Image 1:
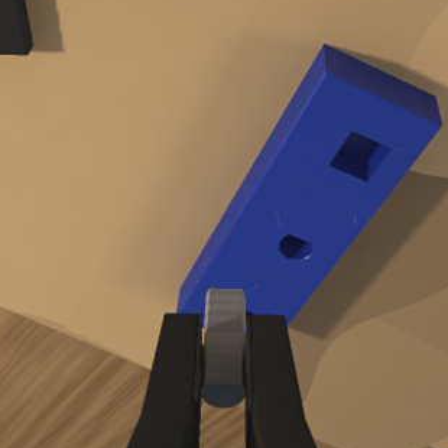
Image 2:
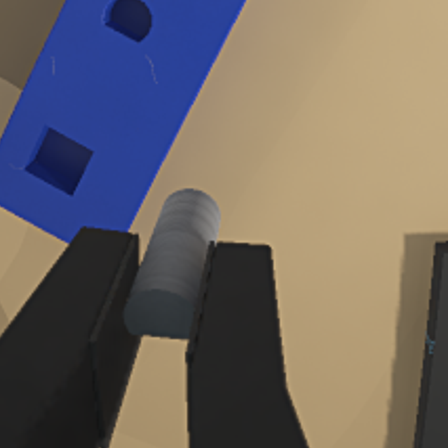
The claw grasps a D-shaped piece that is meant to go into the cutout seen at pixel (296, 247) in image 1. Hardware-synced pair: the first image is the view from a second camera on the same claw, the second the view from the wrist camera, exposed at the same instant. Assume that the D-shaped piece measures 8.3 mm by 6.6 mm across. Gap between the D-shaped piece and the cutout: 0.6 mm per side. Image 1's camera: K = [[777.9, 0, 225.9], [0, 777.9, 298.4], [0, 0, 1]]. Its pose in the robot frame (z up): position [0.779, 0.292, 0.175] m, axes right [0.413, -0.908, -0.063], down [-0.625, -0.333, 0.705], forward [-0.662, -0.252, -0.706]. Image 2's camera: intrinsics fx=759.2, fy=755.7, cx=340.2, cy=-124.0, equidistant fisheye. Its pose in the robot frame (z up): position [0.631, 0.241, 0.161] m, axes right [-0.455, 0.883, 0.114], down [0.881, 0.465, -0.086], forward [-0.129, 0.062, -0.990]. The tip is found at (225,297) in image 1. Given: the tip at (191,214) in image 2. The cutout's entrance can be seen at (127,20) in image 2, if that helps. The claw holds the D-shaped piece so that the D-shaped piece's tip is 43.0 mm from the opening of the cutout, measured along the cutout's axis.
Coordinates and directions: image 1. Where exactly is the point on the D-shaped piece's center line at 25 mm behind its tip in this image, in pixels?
(223,382)
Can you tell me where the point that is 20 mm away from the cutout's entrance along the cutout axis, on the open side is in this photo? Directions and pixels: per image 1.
(296,299)
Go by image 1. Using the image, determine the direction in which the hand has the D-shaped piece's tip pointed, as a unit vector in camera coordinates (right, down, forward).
[0.02, -0.64, 0.77]
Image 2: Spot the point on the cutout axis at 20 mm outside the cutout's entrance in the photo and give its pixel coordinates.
(107,32)
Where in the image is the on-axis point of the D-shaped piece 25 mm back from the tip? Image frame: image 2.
(164,308)
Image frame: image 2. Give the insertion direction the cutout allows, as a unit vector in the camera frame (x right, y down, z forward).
[-0.11, 0.09, 0.99]
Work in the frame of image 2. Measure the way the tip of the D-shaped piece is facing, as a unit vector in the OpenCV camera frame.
[-0.06, 0.00, 1.00]
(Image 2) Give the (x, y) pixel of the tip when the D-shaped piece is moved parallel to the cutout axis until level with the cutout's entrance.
(208,138)
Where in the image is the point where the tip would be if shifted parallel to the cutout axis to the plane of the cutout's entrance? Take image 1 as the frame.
(236,177)
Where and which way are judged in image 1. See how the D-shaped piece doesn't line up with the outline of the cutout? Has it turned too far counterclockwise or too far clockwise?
counterclockwise
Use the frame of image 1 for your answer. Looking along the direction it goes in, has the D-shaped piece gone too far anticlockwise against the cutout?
Yes
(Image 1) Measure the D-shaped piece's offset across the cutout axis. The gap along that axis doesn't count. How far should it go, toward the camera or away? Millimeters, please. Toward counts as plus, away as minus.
-22.6 mm
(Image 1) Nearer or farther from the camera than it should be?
nearer
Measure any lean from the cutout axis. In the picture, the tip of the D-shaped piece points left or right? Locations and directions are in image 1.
left
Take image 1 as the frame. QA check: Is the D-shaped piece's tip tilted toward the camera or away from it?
The tip is tilted 5° away from the camera.
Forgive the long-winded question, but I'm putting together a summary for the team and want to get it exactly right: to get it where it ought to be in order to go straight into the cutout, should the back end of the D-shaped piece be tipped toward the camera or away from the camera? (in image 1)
Away
